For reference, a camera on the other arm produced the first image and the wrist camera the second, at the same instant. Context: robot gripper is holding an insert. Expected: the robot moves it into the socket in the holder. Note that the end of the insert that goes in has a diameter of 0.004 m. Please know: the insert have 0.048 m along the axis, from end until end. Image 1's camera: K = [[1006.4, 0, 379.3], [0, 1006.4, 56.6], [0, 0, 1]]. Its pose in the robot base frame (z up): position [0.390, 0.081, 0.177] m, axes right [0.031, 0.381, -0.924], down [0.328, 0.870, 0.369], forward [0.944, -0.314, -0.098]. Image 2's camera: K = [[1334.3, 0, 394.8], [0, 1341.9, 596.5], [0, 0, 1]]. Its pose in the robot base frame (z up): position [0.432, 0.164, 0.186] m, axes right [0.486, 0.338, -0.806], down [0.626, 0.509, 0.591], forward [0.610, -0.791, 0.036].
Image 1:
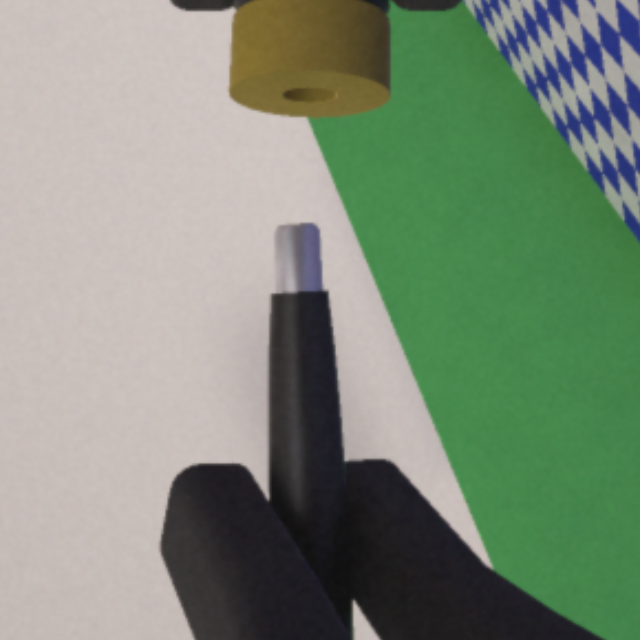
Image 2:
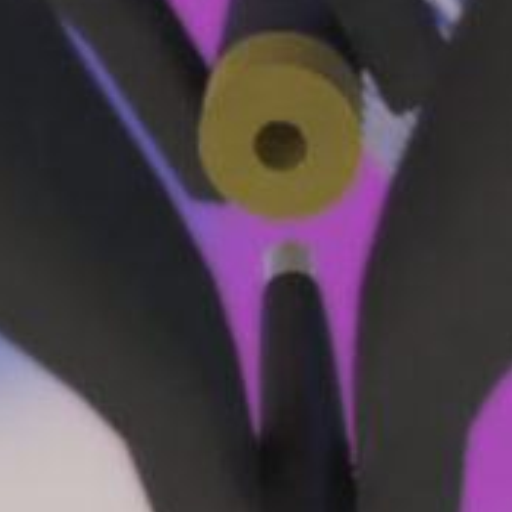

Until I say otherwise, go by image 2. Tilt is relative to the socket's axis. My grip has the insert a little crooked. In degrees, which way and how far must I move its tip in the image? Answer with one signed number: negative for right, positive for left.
-6°

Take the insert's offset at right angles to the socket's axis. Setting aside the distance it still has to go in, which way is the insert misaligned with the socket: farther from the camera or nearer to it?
Farther

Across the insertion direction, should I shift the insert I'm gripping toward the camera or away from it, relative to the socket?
I should shift it toward the camera.

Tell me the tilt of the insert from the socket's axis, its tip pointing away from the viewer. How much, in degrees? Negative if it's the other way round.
-2

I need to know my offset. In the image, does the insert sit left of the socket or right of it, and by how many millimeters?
Right of it, 1.6 mm

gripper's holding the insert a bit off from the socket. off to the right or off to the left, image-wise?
to the right
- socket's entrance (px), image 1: [309, 95]
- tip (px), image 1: [296, 225]
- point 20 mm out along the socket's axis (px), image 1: [304, 339]
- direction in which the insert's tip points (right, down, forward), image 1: [-0.06, -0.97, 0.24]
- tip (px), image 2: [288, 257]
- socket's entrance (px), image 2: [280, 146]
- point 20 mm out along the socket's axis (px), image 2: [265, 272]
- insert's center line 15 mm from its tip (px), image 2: [298, 373]
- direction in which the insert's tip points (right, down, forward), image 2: [-0.10, -0.73, 0.68]
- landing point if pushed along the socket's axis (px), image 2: [294, 195]
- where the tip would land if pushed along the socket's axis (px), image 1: [299, 110]

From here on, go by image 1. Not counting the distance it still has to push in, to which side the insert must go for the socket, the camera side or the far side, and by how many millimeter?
To the camera side, 4.4 mm.

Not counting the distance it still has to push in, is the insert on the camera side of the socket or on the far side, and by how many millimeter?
On the far side, 4.4 mm.
